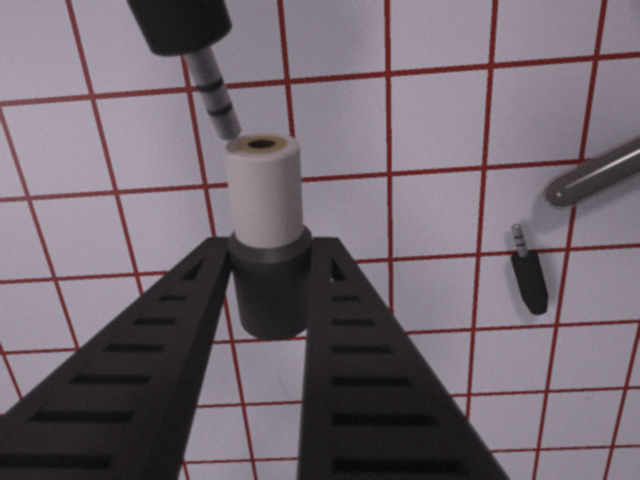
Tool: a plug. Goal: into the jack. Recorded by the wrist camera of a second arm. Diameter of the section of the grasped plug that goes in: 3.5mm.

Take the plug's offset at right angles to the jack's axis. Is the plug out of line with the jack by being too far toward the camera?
Yes

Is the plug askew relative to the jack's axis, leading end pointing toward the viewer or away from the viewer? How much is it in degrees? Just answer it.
Away, 14 deg

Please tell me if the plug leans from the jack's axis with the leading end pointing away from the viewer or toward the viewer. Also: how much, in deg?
Away, 14 deg

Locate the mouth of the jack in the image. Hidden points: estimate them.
(261, 144)

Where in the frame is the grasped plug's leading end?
(230, 135)

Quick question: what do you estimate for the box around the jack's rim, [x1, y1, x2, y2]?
[247, 139, 275, 149]

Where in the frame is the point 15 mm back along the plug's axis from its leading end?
(187, 27)

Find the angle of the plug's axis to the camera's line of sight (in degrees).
59 deg

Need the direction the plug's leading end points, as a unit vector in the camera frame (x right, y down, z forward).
[0.17, 0.65, 0.74]

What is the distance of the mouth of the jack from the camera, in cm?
6.5 cm

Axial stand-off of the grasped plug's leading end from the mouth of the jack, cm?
0.2 cm

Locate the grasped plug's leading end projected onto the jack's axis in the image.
(260, 128)

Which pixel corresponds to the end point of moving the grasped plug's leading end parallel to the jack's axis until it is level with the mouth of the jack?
(233, 151)

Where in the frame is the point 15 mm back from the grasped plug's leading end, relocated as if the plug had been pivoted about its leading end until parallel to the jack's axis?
(215, 16)
